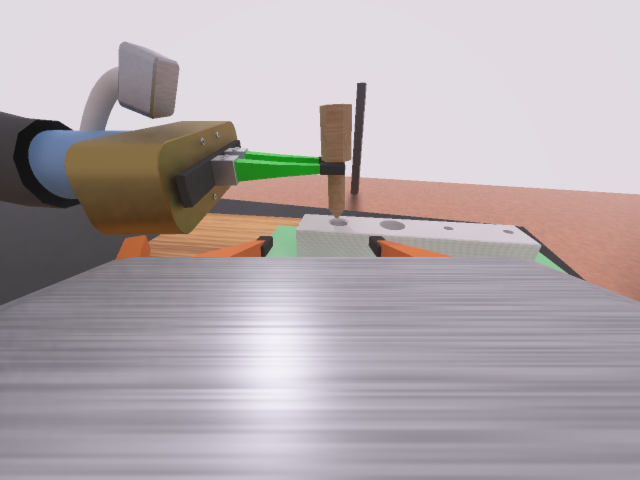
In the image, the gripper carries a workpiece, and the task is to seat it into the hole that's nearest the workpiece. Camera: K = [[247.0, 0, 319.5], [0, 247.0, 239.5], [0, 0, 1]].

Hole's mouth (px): (338, 222)
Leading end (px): (336, 217)
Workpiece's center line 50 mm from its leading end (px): (336, 161)
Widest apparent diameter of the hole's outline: 17 px
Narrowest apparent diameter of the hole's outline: 7 px
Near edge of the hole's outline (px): (338, 225)
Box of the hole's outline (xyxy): [330, 218, 347, 225]
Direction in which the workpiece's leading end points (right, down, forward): [0.04, 0.90, 0.43]
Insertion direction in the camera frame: [0.00, 0.89, 0.45]
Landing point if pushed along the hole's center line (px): (336, 221)
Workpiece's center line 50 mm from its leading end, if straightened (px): (338, 161)
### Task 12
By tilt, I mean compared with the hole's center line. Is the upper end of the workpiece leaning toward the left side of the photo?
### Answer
Yes
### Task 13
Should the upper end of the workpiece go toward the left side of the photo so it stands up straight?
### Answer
No
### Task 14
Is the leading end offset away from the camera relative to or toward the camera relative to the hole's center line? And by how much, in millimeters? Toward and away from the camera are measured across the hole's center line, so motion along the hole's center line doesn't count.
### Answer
Hard to tell from this view: probably between 5.0 mm toward and 6.0 mm away. I'd look again from closer, or from another side.
